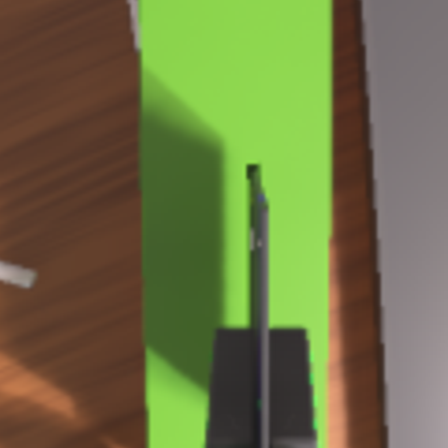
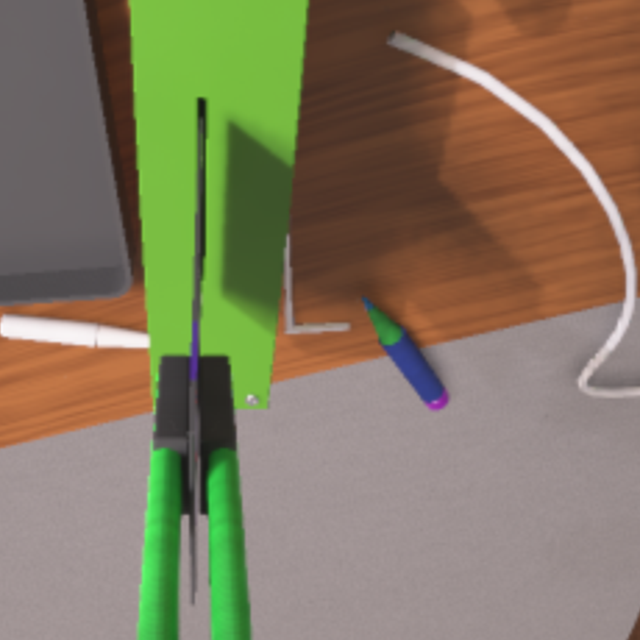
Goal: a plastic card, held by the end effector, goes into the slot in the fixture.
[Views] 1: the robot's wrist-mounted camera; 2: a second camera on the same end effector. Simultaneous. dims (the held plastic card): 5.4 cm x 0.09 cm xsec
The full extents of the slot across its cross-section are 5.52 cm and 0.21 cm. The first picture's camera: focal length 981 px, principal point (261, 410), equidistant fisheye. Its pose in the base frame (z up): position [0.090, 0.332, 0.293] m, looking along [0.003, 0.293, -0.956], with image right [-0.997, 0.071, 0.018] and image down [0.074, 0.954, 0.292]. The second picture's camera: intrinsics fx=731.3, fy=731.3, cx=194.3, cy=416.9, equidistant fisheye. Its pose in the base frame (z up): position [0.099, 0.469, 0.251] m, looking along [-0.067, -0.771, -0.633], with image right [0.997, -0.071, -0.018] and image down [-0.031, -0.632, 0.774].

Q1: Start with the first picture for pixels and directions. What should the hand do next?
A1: It's lined up and straight, so guide it straight in.
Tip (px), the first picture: (254, 310)
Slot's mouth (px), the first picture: (252, 300)
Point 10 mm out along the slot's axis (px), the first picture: (253, 310)
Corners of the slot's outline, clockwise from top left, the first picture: (247, 165), (258, 165), (258, 429), (248, 429)
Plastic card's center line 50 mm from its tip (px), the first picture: (259, 375)
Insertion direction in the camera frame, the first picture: [-0.02, -0.29, 0.96]
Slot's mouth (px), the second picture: (201, 198)
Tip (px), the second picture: (200, 217)
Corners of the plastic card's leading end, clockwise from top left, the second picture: (198, 123), (202, 123), (201, 296), (197, 296)
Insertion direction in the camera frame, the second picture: [0.02, -0.77, 0.63]
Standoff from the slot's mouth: 8.6 mm
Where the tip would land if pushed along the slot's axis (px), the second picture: (200, 197)
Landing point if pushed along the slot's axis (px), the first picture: (254, 301)
